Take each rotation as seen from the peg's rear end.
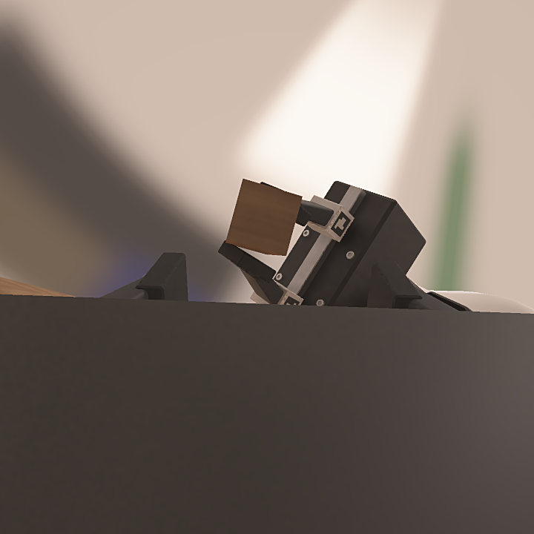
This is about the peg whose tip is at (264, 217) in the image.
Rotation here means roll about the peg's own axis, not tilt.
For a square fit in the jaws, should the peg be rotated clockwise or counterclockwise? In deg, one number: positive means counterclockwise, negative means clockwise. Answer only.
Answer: 16
